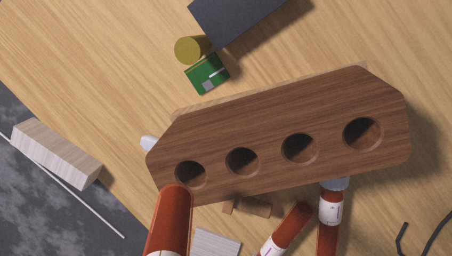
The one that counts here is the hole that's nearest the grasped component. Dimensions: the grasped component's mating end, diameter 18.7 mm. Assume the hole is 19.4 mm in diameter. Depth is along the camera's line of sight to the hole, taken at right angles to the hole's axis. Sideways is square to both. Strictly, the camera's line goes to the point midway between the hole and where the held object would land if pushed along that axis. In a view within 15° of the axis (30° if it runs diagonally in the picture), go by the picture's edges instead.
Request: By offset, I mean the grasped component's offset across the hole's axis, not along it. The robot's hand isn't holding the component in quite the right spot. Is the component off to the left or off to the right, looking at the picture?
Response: It's off to the left.
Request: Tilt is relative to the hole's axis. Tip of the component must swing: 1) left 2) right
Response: 2
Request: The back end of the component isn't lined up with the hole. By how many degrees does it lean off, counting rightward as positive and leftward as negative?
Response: +10°
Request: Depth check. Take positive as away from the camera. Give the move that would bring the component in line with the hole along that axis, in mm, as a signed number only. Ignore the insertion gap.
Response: +5.1
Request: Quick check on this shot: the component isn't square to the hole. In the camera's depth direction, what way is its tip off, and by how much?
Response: Away from the camera, 5°
